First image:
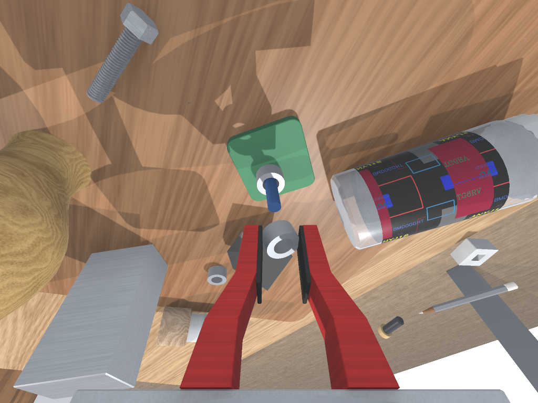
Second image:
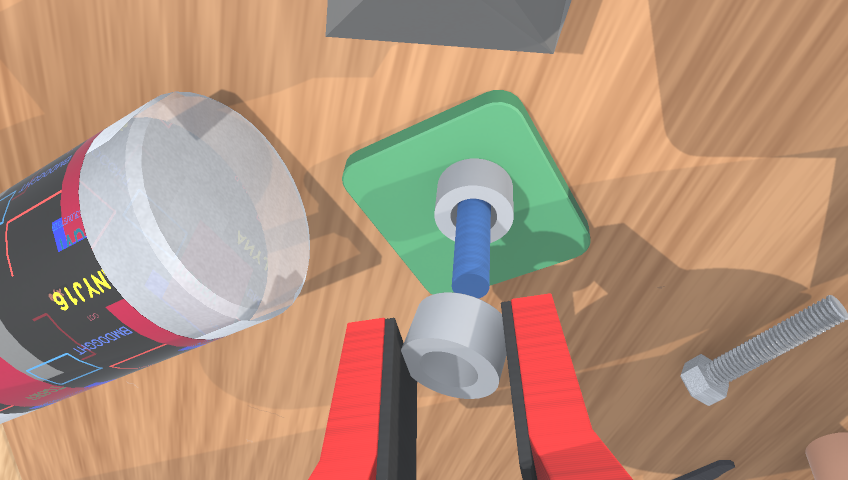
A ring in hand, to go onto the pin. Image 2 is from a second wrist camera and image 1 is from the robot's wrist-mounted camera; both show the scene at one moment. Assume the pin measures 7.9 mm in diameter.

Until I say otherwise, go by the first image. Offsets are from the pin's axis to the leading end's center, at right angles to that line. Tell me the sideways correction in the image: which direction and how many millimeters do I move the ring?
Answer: Right, 0.9 mm
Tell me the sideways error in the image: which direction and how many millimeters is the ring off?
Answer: Left, 0.9 mm
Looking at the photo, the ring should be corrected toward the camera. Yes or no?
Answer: Yes
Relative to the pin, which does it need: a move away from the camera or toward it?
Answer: toward
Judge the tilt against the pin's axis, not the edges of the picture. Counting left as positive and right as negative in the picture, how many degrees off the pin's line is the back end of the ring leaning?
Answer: -14°
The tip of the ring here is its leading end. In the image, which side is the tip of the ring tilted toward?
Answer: Left
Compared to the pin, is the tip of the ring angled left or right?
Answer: Left.
